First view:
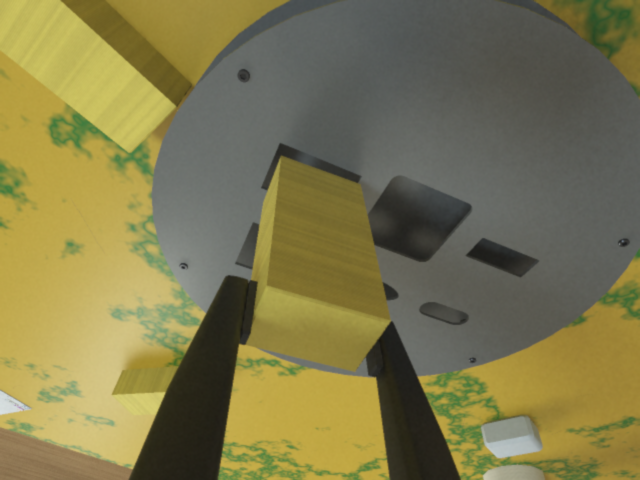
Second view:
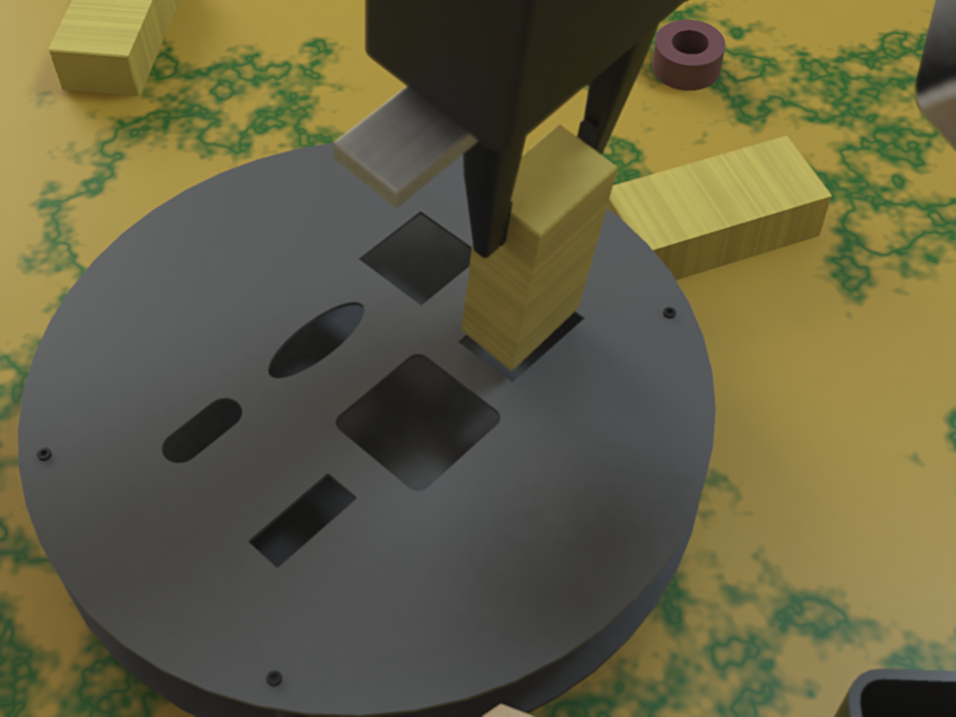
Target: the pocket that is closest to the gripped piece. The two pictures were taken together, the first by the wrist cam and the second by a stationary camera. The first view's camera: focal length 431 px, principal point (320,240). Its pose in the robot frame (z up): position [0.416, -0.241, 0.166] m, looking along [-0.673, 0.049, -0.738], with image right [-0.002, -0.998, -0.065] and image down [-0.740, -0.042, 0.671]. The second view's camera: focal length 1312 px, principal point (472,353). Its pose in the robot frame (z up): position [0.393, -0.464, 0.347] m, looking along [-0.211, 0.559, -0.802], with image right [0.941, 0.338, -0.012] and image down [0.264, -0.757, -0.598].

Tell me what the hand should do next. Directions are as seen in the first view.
Swing the gripped piece's tail end 4.3° left and 7.8° away from the camera, pivoting on its tip. Move the gripped piece 1 mm left. Then slide it straight in.
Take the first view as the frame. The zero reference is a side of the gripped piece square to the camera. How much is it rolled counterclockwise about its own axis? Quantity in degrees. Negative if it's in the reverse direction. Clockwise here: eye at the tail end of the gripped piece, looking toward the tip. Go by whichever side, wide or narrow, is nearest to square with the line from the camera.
-22.8
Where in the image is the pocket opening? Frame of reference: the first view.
(310,182)
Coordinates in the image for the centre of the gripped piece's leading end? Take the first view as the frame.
(311,192)
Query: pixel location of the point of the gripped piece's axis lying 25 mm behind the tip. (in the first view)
(312,229)
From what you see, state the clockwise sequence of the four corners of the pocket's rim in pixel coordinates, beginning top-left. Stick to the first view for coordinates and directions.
(279,142), (362,176), (337,217), (260,188)
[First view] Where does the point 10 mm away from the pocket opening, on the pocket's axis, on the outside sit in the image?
(308,197)
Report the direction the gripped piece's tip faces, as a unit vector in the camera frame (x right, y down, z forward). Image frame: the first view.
[-0.03, -0.58, 0.82]
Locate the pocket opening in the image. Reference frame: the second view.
(521,329)
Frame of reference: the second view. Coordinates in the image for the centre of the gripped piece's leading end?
(520,319)
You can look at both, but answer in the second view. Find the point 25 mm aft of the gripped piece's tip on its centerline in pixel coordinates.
(529,274)
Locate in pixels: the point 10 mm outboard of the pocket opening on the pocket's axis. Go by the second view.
(522,309)
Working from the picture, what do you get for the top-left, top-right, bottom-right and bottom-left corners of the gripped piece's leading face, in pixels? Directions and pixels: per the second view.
(463,330), (529,270), (576,308), (511,369)
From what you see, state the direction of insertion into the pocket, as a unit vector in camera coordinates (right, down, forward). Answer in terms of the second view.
[0.01, 0.60, 0.80]
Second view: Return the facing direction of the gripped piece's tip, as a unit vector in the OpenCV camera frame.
[-0.07, 0.49, 0.87]
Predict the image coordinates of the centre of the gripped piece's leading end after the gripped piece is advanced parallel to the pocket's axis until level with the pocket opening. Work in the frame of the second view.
(520,331)
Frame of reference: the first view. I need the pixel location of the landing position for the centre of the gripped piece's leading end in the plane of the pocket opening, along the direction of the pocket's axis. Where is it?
(312,183)
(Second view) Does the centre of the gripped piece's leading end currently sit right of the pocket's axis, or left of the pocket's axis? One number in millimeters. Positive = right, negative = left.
-1
